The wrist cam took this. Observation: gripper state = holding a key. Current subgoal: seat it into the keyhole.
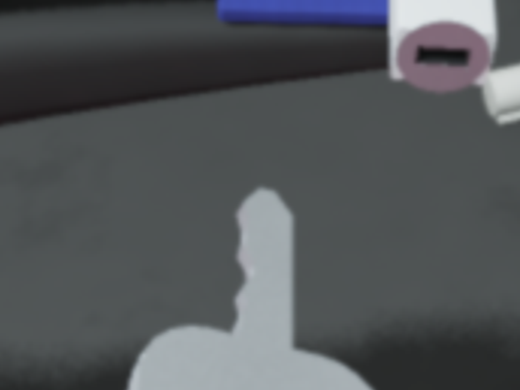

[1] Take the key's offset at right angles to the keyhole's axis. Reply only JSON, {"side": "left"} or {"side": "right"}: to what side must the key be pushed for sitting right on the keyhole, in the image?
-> {"side": "right"}
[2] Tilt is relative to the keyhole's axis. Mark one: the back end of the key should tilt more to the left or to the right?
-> left
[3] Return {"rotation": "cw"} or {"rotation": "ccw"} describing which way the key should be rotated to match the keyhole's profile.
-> {"rotation": "ccw"}
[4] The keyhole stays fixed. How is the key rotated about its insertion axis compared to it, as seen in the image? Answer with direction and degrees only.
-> clockwise 18 degrees
